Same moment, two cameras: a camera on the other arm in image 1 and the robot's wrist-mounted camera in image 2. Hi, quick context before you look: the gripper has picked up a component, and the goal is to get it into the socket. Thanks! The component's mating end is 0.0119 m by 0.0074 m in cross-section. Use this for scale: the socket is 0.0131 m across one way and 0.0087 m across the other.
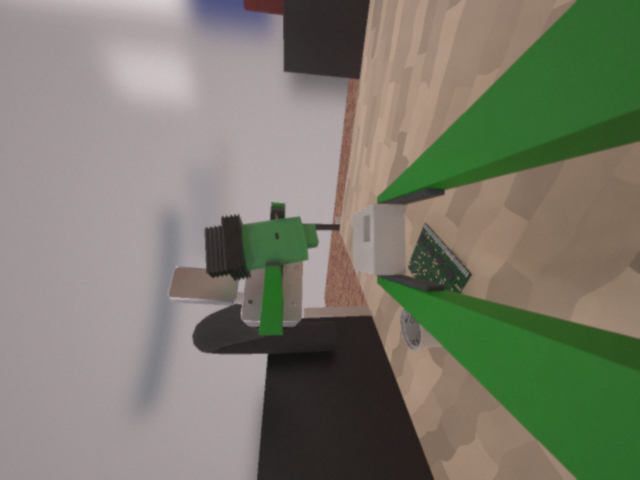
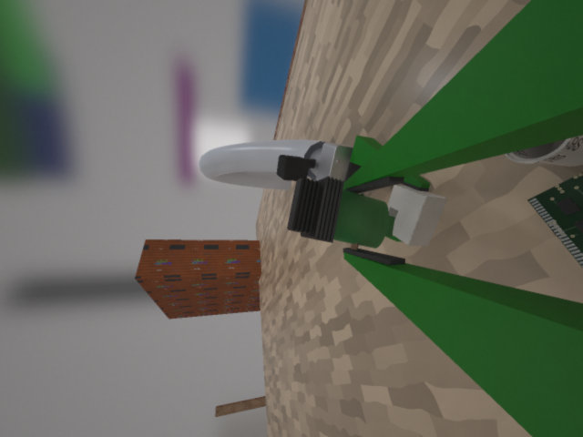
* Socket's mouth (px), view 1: (366, 228)
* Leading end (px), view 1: (316, 235)
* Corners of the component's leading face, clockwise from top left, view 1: (314, 224), (319, 241), (317, 246), (313, 229)
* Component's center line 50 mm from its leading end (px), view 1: (226, 249)
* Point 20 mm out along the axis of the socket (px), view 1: (326, 228)
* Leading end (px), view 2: (388, 227)
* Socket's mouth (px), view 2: (391, 217)
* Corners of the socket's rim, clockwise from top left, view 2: (390, 206), (398, 210), (392, 228), (384, 223)
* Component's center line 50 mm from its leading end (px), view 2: (311, 207)
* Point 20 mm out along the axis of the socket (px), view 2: (366, 215)
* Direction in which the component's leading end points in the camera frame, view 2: [0.93, 0.21, 0.30]
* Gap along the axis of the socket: 21 mm
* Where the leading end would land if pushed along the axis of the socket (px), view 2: (418, 228)
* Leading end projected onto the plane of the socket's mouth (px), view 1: (351, 235)

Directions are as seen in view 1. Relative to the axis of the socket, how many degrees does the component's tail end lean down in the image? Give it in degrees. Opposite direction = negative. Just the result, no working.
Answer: 9

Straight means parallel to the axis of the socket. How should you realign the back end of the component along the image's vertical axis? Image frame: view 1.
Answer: Tilt it up

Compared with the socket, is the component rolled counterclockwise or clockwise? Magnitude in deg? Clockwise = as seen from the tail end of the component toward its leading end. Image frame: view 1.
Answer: Counterclockwise, 23 degrees

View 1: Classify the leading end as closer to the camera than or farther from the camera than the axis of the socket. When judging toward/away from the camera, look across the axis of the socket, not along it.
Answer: Farther

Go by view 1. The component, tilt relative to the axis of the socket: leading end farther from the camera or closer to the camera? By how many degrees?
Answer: Farther, 1 degree

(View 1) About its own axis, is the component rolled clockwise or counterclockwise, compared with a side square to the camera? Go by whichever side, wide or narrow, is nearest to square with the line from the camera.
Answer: Counterclockwise

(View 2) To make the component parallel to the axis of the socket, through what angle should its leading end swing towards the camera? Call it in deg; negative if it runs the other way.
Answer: 3
